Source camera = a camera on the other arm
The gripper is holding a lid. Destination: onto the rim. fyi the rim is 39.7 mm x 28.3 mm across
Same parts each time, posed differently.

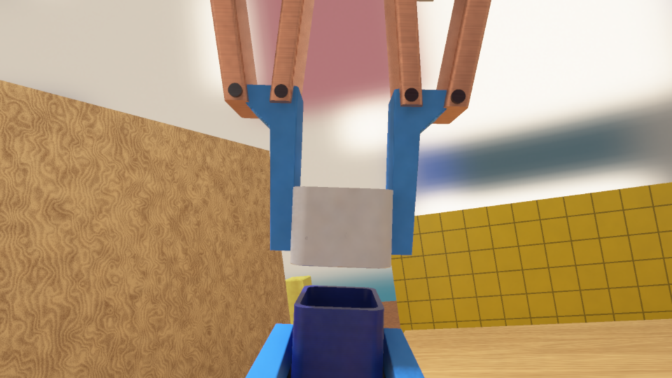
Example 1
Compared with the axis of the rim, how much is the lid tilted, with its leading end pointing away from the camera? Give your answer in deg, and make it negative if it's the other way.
0.0
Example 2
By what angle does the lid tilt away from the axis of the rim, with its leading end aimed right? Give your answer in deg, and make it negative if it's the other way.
0.0
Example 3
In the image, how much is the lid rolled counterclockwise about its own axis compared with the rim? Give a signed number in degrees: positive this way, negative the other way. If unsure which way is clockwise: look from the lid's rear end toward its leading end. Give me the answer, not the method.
0.0
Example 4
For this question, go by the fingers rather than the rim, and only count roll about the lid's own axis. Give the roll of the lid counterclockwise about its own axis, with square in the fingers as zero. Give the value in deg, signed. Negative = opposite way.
0.0
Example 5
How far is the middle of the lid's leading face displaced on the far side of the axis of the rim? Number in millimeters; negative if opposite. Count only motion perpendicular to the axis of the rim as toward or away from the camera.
0
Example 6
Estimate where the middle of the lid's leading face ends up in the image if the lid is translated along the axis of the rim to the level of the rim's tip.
(339, 296)
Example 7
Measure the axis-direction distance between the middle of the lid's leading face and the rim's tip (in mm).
13 mm

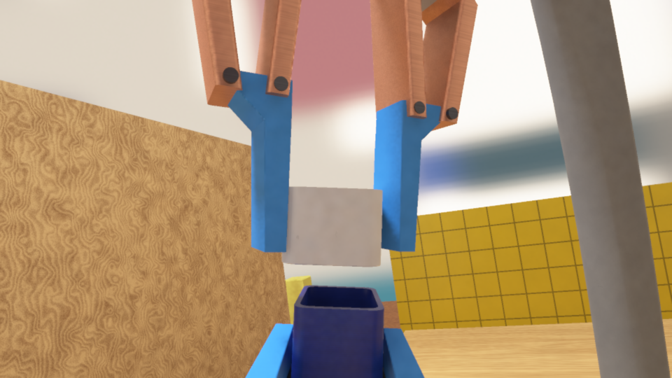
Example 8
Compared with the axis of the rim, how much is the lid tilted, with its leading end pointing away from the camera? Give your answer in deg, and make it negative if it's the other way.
0.0
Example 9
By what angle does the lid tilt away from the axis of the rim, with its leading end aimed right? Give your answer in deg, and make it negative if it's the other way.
0.0
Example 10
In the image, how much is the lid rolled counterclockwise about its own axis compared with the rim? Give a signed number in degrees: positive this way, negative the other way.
0.7
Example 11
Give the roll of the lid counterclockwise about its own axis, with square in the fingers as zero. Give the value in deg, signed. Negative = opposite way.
-24.0
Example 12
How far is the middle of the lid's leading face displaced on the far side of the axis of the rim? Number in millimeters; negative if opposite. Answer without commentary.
2
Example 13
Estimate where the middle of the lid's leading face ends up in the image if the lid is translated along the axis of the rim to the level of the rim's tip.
(330, 294)
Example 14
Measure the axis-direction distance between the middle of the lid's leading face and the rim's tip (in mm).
13 mm

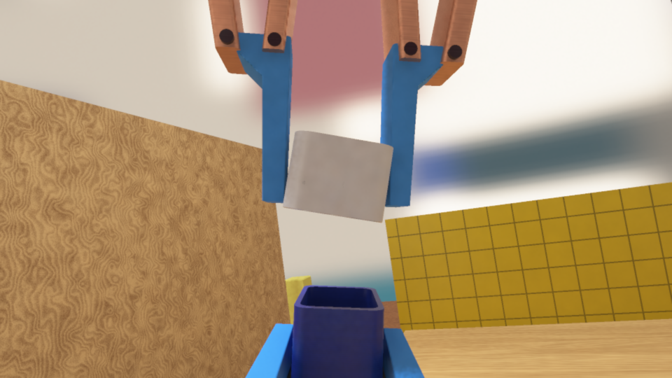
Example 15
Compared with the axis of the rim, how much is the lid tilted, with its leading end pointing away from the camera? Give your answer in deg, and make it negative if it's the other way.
0.4
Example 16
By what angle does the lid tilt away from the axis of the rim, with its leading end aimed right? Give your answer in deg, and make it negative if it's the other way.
-6.9
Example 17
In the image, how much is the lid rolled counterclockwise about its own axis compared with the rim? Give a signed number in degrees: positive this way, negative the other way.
5.4
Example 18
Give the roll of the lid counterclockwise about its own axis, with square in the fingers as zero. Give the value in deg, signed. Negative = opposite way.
-0.1
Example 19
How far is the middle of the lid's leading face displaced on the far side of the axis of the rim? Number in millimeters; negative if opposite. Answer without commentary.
-1
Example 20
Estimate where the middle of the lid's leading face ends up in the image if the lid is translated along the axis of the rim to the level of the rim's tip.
(326, 296)
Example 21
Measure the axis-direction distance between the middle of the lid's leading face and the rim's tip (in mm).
29 mm

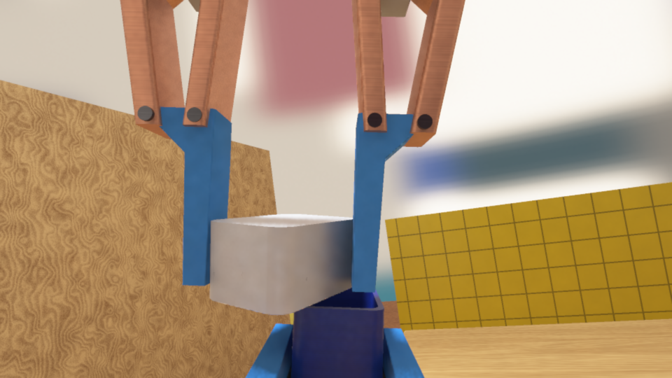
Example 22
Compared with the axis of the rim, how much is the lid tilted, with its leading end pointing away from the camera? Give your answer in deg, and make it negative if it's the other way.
4.4
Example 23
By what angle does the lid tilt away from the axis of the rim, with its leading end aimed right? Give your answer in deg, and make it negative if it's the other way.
1.2
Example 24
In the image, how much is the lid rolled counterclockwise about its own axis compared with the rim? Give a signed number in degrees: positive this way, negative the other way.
-30.7
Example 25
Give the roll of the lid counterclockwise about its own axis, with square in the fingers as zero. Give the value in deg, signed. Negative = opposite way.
-30.6
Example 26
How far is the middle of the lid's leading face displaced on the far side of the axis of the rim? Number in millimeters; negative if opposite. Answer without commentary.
-7
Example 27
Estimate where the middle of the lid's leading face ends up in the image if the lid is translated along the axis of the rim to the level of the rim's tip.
(285, 298)
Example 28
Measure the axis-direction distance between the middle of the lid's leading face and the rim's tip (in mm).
2 mm

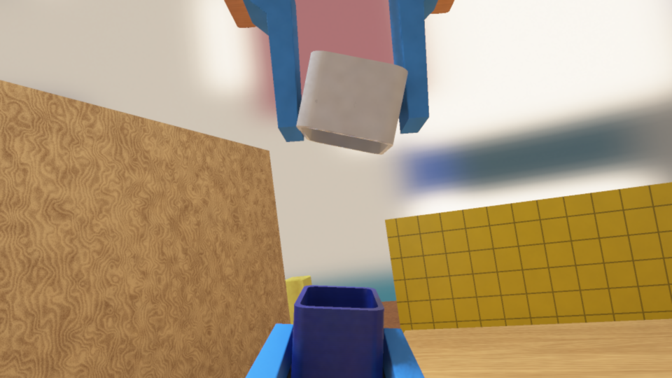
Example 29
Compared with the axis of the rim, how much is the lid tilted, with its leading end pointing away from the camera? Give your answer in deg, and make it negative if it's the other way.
4.5
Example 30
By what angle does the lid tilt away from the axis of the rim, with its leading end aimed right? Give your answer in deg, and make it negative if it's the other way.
-9.6
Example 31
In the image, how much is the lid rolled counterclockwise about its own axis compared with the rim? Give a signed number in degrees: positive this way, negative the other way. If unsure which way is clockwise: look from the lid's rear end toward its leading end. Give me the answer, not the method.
0.0
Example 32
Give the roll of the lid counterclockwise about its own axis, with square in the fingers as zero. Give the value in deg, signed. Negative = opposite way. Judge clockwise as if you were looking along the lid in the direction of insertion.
-1.0
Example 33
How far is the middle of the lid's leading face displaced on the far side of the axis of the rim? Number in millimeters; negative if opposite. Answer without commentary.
0
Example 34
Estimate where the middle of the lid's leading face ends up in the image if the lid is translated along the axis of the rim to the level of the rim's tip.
(339, 296)
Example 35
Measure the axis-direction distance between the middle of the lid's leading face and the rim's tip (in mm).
55 mm

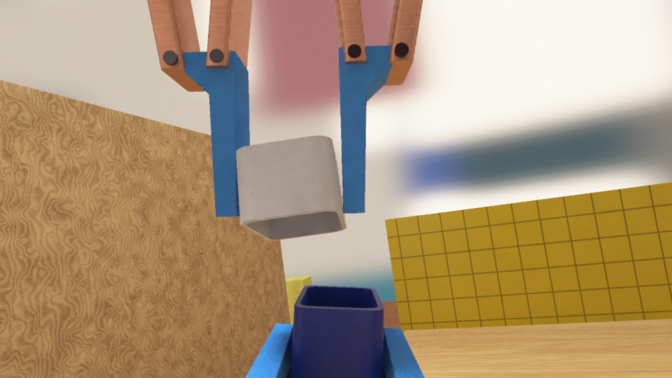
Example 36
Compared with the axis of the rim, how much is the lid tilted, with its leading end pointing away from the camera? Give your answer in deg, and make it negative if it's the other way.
-11.8
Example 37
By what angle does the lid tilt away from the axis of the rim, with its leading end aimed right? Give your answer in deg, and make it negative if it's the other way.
9.0
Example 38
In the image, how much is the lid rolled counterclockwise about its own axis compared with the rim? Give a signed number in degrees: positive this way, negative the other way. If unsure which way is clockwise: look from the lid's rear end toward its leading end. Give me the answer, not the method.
-2.7
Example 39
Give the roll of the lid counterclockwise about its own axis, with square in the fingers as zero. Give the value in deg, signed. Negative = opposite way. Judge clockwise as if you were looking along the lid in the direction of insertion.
-2.9
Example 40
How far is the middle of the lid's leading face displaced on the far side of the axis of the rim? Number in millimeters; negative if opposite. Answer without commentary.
-2
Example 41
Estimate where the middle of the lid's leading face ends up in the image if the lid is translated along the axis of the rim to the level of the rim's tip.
(296, 296)
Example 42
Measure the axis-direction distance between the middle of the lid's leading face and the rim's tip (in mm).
24 mm

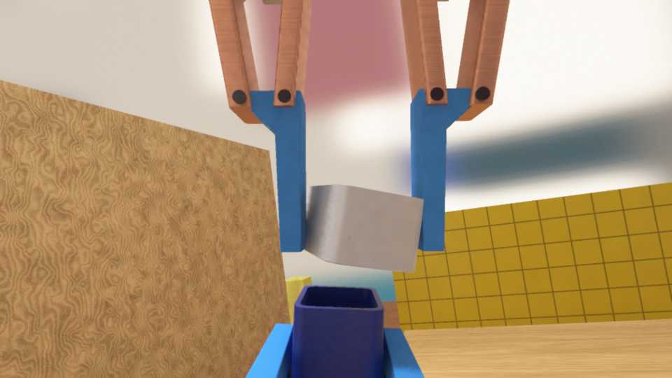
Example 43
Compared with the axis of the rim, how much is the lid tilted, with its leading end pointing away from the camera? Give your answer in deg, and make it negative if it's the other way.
0.0
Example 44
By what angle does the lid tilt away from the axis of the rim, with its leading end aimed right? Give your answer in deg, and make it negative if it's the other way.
-6.9
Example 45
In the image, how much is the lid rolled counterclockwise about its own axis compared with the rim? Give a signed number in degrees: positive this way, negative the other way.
19.8
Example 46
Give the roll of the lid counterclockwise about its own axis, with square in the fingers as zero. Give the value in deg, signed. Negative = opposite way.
19.8
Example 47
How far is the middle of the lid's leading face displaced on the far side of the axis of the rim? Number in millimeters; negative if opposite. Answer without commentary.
3
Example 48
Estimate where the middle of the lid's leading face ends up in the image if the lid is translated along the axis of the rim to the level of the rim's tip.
(350, 295)
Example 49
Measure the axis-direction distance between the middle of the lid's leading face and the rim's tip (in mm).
13 mm

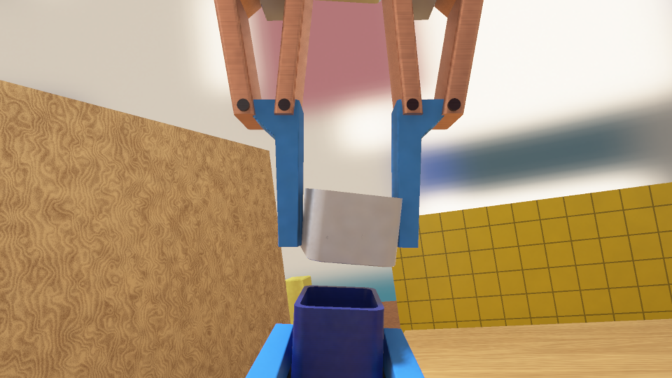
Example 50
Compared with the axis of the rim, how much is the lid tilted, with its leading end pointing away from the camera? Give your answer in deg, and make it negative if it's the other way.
3.3
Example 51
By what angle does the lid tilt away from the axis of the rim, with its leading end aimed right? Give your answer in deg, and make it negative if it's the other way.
-4.4
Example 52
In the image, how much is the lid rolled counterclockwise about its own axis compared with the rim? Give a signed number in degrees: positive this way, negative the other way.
11.4
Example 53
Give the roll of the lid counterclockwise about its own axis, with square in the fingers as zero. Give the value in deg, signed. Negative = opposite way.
11.2
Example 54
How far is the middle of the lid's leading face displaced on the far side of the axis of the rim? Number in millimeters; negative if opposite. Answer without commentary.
15
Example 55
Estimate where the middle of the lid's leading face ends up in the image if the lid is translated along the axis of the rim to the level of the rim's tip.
(341, 288)
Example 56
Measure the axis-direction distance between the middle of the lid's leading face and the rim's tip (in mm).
13 mm
